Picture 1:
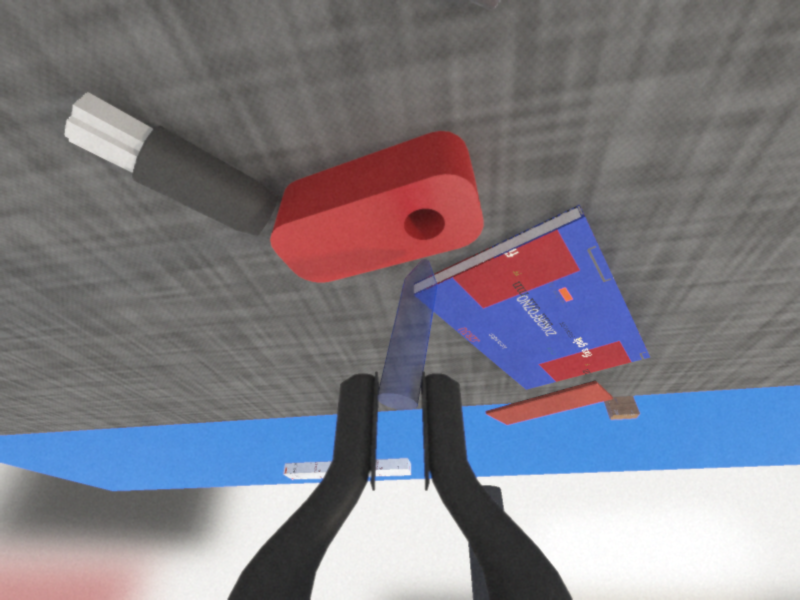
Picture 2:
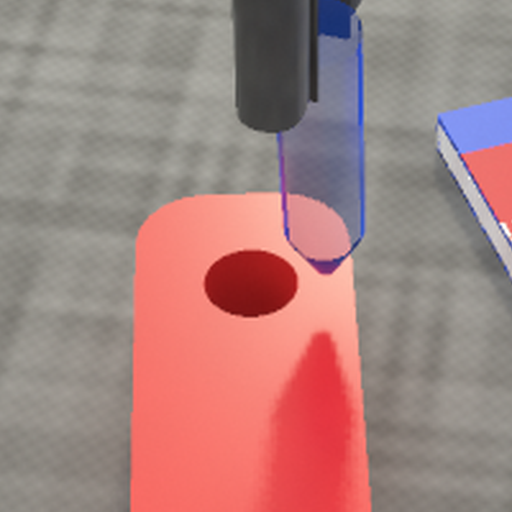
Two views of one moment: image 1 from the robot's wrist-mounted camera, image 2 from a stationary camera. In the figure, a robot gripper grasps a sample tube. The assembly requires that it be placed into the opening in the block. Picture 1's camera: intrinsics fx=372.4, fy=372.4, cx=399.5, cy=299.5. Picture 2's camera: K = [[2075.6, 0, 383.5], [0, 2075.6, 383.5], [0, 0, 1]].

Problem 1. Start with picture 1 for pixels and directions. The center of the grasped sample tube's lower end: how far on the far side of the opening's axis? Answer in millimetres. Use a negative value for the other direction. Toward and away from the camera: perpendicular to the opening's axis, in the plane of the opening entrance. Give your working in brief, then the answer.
Picture 1: tip at x=425, y=261, opening at x=424, y=224
Picture 2: tip at x=326, y=267, opening at x=251, y=282
Let g be the gap along the axis, d the offset away from picture 1's camera, and s the offset to the right in picture 1
s ≈ -0.4 mm
In picture 1 it looks 10.3 mm out along the axis: 0.66 g + 0.75 d = 10.3
In picture 2 it looks 1.6 mm out along the axis: 0.7 g - 0.19 d + 0.69 s = 1.6
Solving: g = 5.2 mm, d = 9.2 mm
Final answer: 9.2
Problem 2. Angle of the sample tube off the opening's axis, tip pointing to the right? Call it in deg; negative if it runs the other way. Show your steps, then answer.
Tip at x=425, y=261
30 mm back along its center line: x=406, y=353
If it were straight, that would be at x=430, y=353
The difference has a component of 23.6 px to the left
At about 4.17 px/mm, that's 23.6 / 4.17 = 5.7 mm
Its rear end leans asin(5.7 / 30) = 11° that way, so its tip points to the right
Final answer: 11
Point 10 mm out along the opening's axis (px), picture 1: x=425, y=250
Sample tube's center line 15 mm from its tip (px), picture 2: x=322, y=191
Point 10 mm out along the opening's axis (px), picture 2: x=249, y=222
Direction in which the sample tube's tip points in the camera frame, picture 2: [0.00, 0.51, 0.86]
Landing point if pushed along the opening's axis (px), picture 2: x=326, y=297
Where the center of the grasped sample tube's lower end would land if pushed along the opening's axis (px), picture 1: x=424, y=248
